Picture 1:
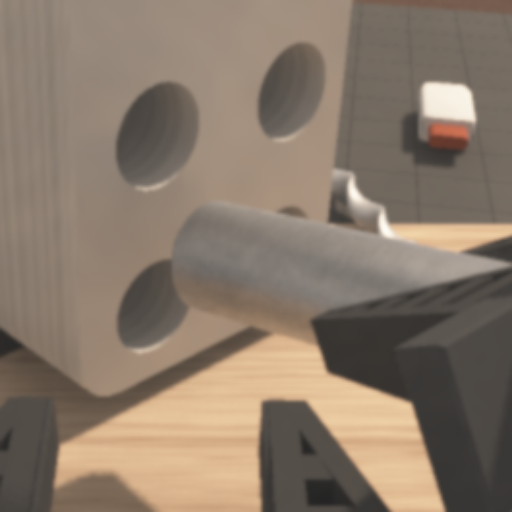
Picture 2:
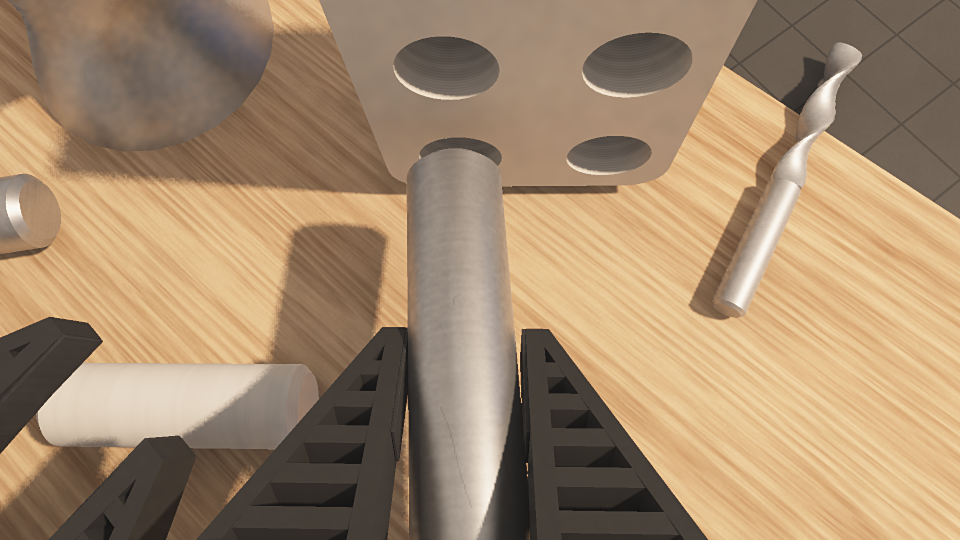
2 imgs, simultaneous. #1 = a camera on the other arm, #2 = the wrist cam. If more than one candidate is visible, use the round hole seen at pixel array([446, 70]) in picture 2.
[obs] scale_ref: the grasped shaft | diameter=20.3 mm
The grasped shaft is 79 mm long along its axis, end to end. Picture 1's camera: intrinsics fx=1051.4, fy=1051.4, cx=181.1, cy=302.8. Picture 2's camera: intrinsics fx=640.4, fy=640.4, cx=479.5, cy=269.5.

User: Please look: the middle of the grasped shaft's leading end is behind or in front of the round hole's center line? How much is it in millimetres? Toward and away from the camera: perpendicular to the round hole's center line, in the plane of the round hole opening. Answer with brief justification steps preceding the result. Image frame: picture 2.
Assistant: Picture 2: leading end at (453, 171), round hole at (446, 70)
Picture 1: leading end at (201, 253), round hole at (158, 136)
Let g be the gap along the axis, d the offset away from picture 2's camera, and s the offset to the right in picture 2
s ≈ 2.1 mm
In picture 2 it looks 20.8 mm out along the axis: 0.82 g + 0.57 d - 0.01 s = 20.8
In picture 1 it looks 16.2 mm across the axis (down is positive): 0.9 d - 0.44 s = 16.2
Solving: g = 12.2 mm, d = 19.0 mm
So: behind, 19.0 mm
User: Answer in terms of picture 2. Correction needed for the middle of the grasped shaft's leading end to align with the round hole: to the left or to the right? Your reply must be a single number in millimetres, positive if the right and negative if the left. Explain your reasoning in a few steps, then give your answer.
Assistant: Leading end at (453, 171), round hole at (446, 70)
Gap along the axis ≈ 12.2 mm
Pushed straight in, it lands at (454, 121)
Its miss has a component of 9.9 px to the right
Scale that way ≈ 4.82 px/mm
Offset = 9.9 / 4.82 = 2.1 mm
So: -2.1
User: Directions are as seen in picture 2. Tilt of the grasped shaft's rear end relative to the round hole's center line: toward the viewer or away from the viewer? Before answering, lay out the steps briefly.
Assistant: If it were straight, the grasped shaft would be seen about 64° from end-on
It's seen about 54° from end-on
Its rear end leans 64 - 54 = 10° toward the viewer, so its leading end points away from the viewer
So: toward
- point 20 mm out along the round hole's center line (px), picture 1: (236, 172)
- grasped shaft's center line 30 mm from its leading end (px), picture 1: (335, 288)
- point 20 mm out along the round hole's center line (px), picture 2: (443, 164)
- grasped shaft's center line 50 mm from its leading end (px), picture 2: (464, 398)
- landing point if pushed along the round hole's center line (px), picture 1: (157, 229)
